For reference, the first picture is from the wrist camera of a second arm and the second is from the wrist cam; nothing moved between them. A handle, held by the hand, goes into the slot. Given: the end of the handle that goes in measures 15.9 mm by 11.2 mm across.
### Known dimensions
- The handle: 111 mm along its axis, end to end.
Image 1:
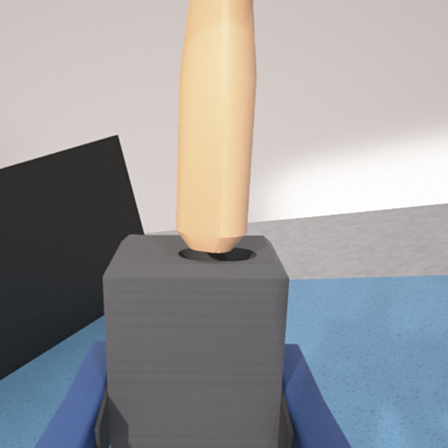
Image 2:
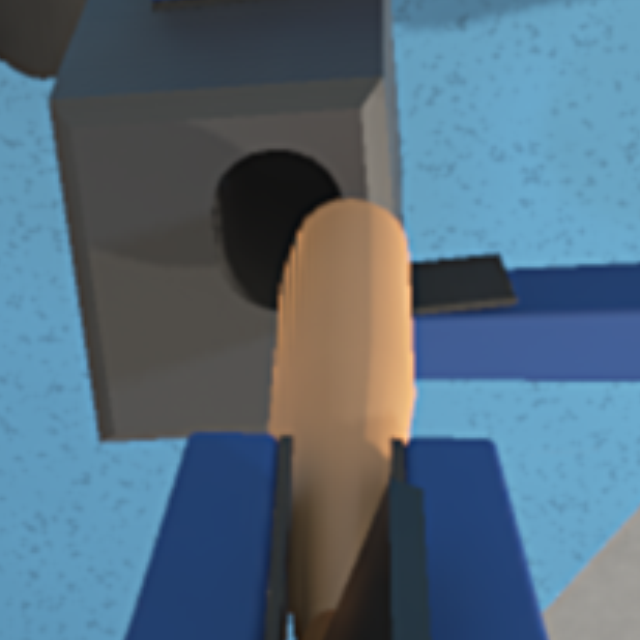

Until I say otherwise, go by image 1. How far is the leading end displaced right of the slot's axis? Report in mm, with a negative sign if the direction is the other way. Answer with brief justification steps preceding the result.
Leading end at (210, 248), slot at (217, 253)
Gap along the axis ≈ 2.9 mm
Pushed straight in, it lands at (209, 260)
Its miss has a component of 7.1 px left
Scale that way ≈ 4.36 px/mm
Offset = 7.1 / 4.36 = 1.6 mm
Answer: -1.6
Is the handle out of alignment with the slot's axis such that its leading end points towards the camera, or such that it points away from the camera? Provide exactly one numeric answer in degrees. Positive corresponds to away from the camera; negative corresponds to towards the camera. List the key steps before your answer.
If it were straight, the handle would be seen about 76° from end-on
It's seen about 76° from end-on
Its rear end leans 76 - 76 = 0°
Answer: 0
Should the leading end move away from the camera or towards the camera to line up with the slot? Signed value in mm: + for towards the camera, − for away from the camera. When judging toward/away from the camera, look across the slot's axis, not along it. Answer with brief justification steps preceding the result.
Image 1: leading end at (210, 248), slot at (217, 253)
Image 2: leading end at (344, 255), slot at (280, 231)
Let g be the gap along the axis, d the offset away from image 1's camera, and s the offset to the right in image 1
s ≈ -1.6 mm
In image 1 it looks 1.2 mm out along the axis: 0.97 g + 0.24 d = 1.2
In image 2 it looks 6.8 mm across the axis (right is positive): -0.99 d - 0.15 s = 6.8
Solving: g = 2.9 mm, d = -6.6 mm
Answer: -6.6
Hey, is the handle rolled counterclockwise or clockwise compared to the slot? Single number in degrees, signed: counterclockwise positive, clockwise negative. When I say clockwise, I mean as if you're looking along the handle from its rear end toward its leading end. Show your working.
Across its leading end, its midline runs from (190, 245) to (230, 250)
Matched to the slot, that would run from (188, 247) to (231, 248)
So it's rolled about 23° clockwise
Answer: -23
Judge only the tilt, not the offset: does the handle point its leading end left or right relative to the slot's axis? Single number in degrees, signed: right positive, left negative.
-1
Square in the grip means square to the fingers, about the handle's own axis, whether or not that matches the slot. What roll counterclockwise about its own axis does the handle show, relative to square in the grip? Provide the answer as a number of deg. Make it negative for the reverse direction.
-18
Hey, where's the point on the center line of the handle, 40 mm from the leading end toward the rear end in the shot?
(218, 51)
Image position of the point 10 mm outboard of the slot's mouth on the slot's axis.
(218, 211)
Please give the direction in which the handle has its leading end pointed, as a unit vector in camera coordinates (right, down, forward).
[-0.02, 0.93, 0.36]
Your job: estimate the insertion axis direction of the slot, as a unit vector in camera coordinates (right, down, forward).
[0.00, 0.94, 0.35]
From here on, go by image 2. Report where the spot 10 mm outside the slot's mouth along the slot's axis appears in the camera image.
(275, 272)
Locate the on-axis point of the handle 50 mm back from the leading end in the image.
(338, 503)
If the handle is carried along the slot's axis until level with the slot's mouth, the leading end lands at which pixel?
(344, 243)
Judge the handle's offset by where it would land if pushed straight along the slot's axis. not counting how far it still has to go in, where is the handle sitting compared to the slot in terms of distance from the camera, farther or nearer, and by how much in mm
farther, 0.8 mm
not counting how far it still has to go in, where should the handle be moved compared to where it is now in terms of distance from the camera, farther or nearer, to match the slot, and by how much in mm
nearer, 0.8 mm
